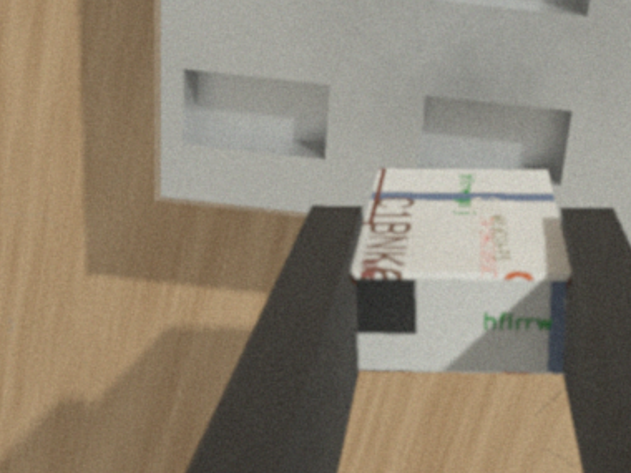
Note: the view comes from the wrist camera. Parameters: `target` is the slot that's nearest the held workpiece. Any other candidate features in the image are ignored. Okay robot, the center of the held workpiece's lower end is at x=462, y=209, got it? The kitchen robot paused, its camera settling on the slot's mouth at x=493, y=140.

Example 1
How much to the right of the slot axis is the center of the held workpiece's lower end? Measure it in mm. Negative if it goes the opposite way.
-5.5
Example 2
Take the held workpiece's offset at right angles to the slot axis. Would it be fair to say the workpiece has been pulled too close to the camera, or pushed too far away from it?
pushed
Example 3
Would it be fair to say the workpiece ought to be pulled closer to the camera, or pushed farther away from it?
pulled
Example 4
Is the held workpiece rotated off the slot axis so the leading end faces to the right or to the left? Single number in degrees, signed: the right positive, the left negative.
-0.4
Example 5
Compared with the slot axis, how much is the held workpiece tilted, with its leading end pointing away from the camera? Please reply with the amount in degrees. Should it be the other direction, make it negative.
0.6
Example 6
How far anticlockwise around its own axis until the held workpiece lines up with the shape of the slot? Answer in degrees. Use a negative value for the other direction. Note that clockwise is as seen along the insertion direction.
-6.1
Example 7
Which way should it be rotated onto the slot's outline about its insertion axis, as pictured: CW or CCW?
CW
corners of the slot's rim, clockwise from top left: x=424, y=95, x=572, y=111, x=560, y=185, x=417, y=169
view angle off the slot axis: 18.6 degrees
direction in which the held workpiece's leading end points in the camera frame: [0.05, -0.33, 0.94]
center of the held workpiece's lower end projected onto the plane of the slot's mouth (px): x=464, y=150
